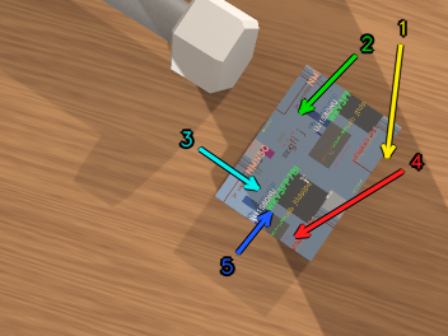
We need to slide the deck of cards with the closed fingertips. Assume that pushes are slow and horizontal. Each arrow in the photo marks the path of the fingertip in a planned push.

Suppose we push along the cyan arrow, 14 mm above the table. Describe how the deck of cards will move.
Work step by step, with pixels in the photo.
The push goes from (200, 149) to (257, 188).
In the photo, it goes mostly right.
The center of mass is at (308, 164).
The push's line passes below the center of mass.
Pushing right, below the center of mass, turns it counterclockwise.
Answer: It slides, and turns counterclockwise by about 20° (seen from above).
